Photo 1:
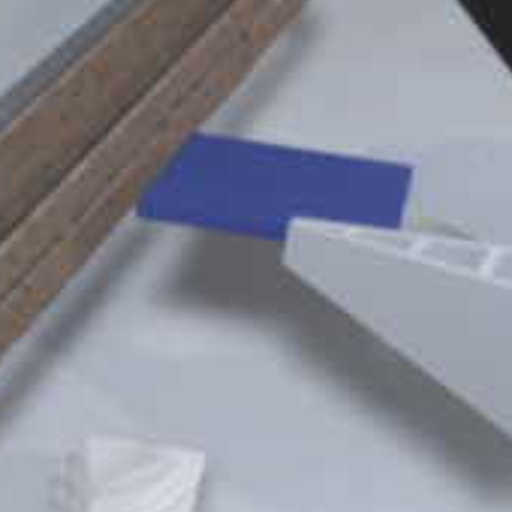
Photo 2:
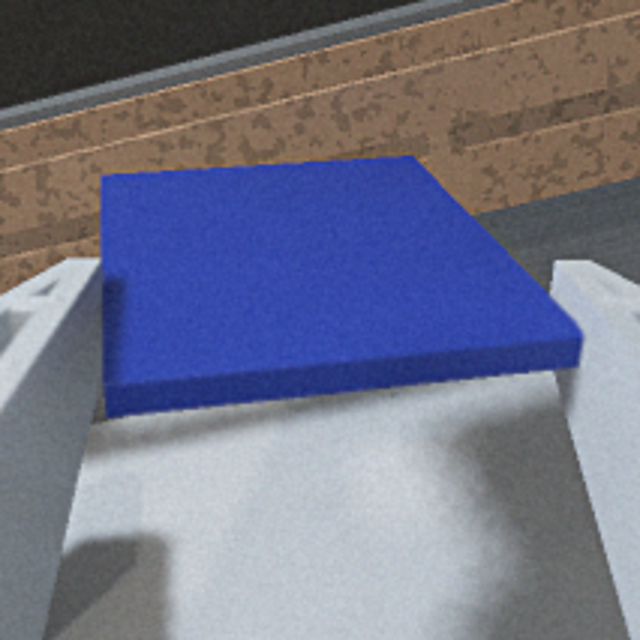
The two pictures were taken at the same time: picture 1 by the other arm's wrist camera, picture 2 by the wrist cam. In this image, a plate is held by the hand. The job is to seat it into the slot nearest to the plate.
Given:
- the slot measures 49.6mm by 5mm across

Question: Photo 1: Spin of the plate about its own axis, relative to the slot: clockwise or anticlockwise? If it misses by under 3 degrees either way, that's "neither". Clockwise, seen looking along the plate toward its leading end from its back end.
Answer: clockwise
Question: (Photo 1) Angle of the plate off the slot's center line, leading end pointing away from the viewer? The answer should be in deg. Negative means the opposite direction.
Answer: -8
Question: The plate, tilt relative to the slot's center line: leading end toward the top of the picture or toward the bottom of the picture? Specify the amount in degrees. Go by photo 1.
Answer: 8 degrees down
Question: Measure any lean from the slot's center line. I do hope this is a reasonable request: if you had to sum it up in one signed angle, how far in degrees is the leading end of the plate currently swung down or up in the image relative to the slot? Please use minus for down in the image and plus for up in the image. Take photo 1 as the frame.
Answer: -8°
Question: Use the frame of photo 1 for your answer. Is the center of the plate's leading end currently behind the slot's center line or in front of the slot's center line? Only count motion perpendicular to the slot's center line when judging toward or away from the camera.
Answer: in front
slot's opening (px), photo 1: (120, 173)
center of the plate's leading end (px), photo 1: (164, 171)
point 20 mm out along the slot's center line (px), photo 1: (189, 195)
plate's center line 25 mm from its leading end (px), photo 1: (260, 186)
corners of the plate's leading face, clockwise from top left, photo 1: (190, 131), (189, 144), (134, 217), (135, 202)
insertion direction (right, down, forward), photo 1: [-0.92, -0.27, 0.29]
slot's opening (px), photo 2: (287, 180)
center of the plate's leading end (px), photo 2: (261, 176)
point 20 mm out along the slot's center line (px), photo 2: (285, 231)
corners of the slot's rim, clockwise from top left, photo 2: (144, 200), (426, 132), (432, 159), (154, 225)
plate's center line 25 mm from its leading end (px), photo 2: (290, 237)
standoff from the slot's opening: 14.1 mm
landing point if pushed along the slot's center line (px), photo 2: (263, 144)
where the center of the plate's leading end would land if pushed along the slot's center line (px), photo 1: (115, 155)
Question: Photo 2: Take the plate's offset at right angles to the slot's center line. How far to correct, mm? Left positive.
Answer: -4.3 mm
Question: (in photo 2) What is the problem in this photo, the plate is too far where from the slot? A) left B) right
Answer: A
